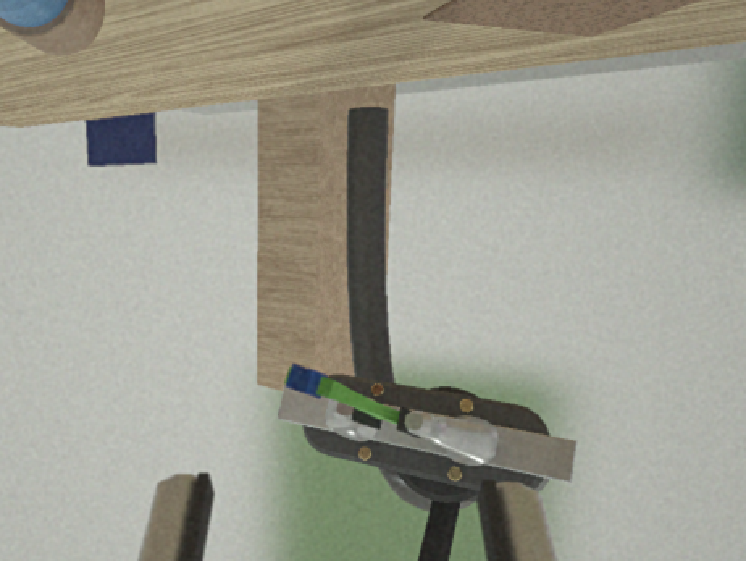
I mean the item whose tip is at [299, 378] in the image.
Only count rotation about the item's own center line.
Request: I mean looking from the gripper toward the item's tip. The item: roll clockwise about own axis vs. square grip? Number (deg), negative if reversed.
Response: -7
